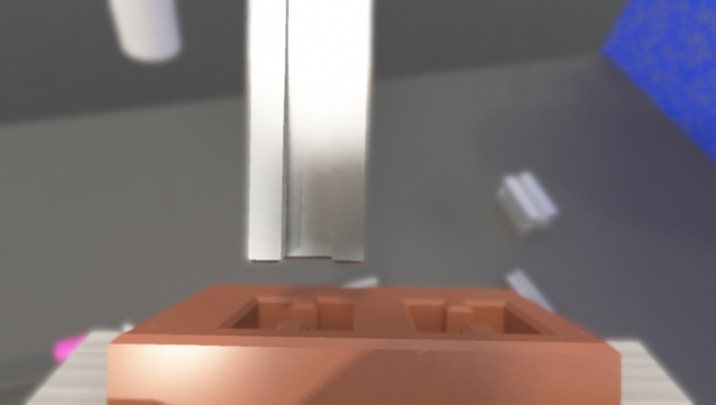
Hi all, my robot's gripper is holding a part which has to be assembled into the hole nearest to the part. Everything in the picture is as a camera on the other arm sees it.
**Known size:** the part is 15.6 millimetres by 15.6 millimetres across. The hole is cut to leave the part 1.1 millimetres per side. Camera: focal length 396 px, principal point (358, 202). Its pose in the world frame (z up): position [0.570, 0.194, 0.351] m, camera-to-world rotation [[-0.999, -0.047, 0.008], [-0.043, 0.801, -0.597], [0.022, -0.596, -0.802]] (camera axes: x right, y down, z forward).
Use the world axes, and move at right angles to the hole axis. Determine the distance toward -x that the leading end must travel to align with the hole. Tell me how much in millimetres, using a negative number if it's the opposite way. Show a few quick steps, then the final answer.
Move to the right ≈ -1.7 mm, along [-0.99, -0.11, -0.09]
Move further from the camera ≈ 2.8 mm, along [0.14, -0.58, -0.80]
x: -1.7 × -0.99 + 2.8 × 0.14 = 2.1 mm
Answer: -2.1
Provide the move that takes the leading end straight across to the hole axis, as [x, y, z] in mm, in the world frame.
[2.1, -1.4, -2.1]
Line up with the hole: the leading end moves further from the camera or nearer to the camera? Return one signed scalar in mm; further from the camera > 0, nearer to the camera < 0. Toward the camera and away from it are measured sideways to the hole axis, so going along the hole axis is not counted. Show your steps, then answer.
Leading end at (310, 256), hole at (299, 310)
Gap along the axis ≈ 9.1 mm
Pushed straight in, it lands at (310, 315)
Its miss has a component of 4.8 px nearer to the camera
Scale that way ≈ 1.7 px/mm
Offset = 4.8 / 1.7 = 2.8 mm
Answer: 2.8
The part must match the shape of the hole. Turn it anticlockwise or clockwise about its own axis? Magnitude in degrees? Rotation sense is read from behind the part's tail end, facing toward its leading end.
3° clockwise
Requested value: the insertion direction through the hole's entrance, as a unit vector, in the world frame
[-0.03, 0.81, -0.59]
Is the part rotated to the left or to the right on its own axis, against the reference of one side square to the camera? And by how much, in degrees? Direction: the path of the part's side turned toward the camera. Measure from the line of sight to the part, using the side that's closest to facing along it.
4° left
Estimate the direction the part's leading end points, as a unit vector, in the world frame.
[-0.03, 0.81, -0.59]
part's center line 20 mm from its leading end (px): (312, 128)
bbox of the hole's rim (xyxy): [227, 297, 355, 328]
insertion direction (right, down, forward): [-0.01, 1.00, -0.01]
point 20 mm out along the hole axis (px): (301, 187)
